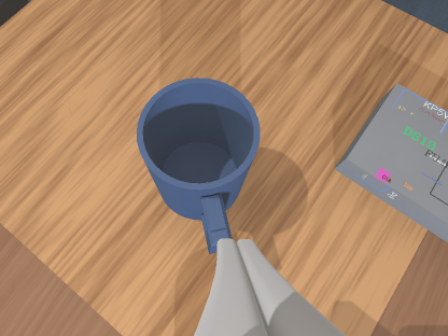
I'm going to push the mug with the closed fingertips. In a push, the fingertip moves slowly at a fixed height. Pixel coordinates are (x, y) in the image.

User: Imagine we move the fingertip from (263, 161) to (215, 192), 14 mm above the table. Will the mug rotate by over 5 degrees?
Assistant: Yes
